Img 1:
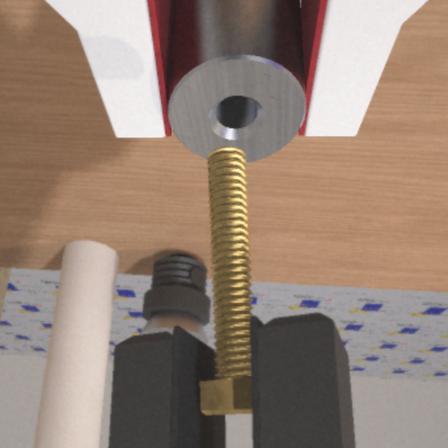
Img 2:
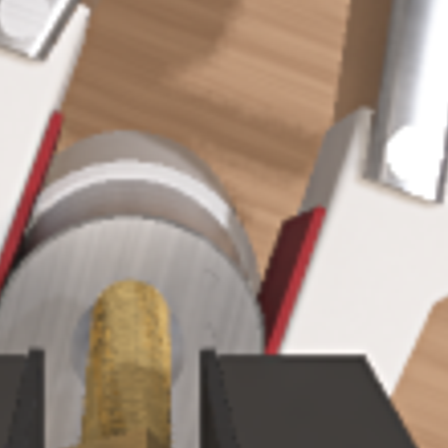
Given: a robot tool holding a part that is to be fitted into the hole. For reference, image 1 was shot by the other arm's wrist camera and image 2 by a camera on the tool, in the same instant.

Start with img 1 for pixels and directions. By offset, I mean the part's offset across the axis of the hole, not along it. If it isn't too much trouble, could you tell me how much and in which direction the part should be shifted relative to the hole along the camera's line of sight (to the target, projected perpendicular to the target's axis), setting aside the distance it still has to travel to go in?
5.0 mm away from the camera

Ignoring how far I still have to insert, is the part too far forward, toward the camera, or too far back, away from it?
It's too far forward.

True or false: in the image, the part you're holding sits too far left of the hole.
True

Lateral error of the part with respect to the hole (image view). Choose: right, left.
Left

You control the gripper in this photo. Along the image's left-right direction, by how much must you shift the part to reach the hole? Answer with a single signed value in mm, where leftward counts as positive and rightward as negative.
-1.6 mm

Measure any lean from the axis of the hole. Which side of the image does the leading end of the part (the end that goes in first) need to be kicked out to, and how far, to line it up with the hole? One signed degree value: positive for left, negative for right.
-2.0°

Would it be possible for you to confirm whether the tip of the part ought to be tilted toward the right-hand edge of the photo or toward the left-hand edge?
It ought to be tilted toward the right-hand edge.

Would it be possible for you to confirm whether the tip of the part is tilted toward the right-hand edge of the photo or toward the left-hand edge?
It is tilted toward the left-hand edge.

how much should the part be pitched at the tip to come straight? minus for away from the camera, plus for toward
-8.7°

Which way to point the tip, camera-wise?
Away from the camera.
